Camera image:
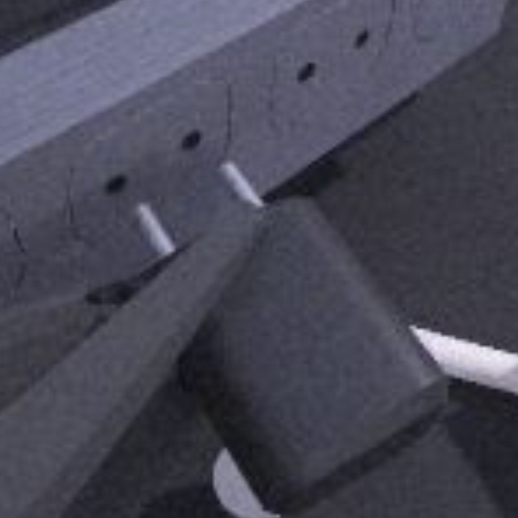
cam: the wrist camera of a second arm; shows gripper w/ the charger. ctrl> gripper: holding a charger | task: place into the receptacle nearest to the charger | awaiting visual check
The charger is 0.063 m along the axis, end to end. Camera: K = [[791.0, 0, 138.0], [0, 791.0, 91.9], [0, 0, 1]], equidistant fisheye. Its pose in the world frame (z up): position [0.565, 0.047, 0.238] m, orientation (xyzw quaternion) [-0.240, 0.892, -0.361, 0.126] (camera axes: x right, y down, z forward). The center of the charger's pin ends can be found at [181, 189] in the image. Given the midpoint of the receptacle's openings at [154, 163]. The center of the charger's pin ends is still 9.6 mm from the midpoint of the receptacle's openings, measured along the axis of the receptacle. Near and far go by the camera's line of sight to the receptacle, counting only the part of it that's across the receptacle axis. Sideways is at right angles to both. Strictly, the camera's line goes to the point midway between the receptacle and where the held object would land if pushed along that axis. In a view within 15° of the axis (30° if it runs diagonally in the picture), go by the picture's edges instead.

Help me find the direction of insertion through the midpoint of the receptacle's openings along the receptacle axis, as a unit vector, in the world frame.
[0.92, -0.39, 0.00]
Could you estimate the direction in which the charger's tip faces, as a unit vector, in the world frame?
[0.84, -0.54, 0.00]
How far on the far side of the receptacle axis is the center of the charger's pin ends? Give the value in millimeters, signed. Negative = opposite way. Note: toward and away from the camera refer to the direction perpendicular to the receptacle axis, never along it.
-1
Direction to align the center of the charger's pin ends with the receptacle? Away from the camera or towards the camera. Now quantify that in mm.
1 mm away
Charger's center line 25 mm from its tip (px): [246, 286]
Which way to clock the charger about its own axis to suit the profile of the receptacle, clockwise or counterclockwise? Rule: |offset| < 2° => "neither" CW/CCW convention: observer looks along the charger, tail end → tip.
Clockwise
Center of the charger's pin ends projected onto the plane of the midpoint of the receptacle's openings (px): [152, 160]
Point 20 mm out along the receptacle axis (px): [216, 227]
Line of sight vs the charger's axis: 57°
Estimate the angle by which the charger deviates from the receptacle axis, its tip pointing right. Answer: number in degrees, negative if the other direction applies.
9
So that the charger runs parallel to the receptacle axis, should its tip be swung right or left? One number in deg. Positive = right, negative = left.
-9
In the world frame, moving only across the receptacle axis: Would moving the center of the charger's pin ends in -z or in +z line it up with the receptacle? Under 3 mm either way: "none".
none
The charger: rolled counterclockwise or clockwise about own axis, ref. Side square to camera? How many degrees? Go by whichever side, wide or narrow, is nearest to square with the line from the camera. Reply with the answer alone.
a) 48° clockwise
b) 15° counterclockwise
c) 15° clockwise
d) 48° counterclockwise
c
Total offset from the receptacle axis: 1 mm
